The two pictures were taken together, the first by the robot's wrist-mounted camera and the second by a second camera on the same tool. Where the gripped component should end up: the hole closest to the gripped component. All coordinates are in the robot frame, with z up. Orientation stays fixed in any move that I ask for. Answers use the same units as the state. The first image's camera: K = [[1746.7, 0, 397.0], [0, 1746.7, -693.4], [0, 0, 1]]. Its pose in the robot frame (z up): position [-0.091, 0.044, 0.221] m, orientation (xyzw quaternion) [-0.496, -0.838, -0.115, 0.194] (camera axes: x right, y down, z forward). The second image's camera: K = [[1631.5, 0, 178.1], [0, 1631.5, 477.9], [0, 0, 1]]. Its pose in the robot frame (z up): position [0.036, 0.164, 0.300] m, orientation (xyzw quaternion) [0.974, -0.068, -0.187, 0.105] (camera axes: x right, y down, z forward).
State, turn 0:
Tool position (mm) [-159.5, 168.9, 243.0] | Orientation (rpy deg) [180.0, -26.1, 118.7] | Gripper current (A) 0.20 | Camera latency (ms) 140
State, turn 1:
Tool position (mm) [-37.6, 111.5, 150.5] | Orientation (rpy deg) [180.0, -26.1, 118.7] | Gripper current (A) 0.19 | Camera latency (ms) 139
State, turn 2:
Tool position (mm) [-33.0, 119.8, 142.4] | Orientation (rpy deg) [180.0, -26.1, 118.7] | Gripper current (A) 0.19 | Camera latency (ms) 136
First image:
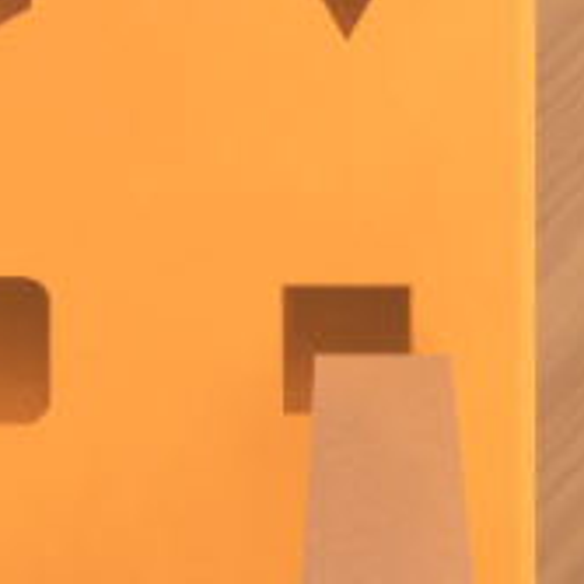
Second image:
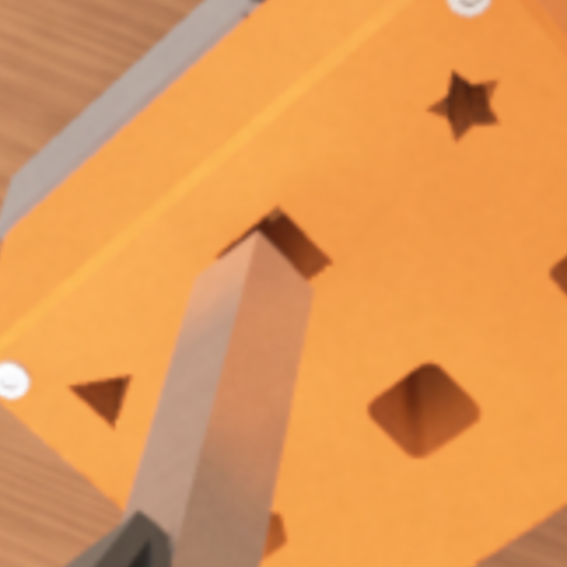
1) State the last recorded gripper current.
0.19 A

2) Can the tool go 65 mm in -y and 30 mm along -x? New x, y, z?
[-63.0, 54.8, 142.4]

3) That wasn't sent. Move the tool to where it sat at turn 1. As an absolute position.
[-37.6, 111.5, 150.5]

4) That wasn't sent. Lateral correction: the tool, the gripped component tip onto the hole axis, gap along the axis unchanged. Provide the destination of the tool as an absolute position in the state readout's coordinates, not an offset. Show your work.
Now at [-33.0, 119.8, 142.4]
Move by [1.8, -2.6, -1.5]
x: -33.0 + 1.8 = -31.2
y: 119.8 - 2.6 = 117.2
z: 142.4 - 1.5 = 140.9
Answer: [-31.2, 117.2, 140.9]
